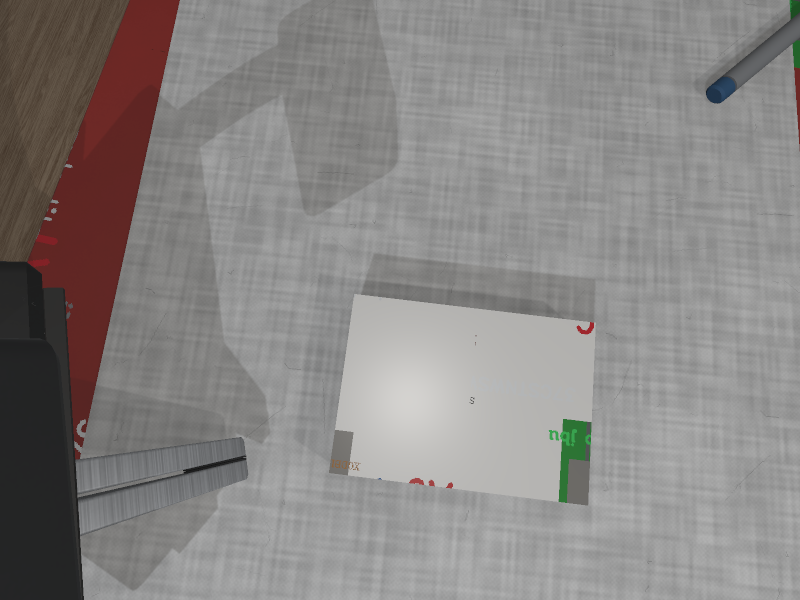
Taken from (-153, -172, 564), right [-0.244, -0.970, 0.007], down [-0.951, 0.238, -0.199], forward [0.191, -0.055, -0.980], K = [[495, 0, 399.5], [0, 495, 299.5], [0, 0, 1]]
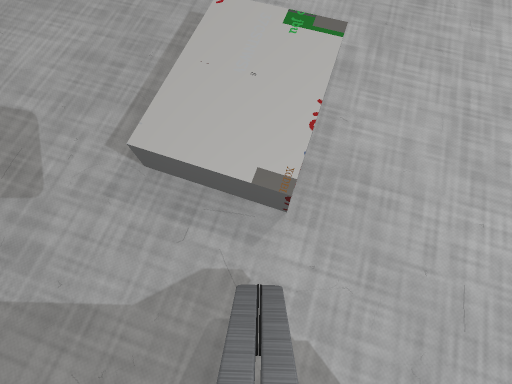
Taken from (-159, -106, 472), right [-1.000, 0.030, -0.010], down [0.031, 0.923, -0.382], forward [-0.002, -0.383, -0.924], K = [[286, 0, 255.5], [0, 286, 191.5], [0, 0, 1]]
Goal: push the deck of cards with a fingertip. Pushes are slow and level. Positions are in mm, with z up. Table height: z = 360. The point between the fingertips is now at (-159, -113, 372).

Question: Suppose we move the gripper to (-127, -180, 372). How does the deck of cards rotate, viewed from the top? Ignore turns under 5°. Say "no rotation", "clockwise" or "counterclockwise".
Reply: clockwise

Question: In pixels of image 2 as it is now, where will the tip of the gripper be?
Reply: (177, 122)

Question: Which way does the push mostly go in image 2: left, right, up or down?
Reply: up
